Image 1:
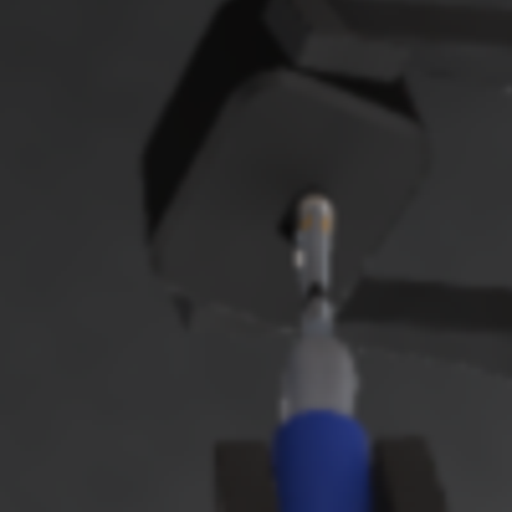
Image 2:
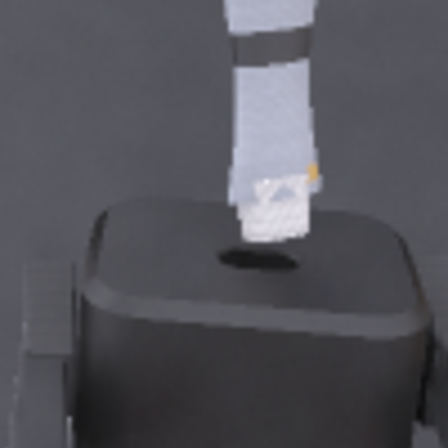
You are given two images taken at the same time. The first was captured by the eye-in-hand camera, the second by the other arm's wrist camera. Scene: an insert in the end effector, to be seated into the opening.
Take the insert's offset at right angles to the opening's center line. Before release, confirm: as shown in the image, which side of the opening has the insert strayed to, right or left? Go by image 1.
Right
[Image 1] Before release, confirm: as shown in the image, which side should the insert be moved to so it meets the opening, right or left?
Left
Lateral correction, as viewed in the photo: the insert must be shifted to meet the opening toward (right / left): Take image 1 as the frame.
Left
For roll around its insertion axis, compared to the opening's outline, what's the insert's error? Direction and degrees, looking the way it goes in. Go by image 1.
Counterclockwise 25°
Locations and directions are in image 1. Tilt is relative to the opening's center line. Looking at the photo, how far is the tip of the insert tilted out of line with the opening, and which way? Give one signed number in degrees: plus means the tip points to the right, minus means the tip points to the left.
7°
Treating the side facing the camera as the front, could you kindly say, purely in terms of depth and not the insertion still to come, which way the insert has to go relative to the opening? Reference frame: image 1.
Toward the back
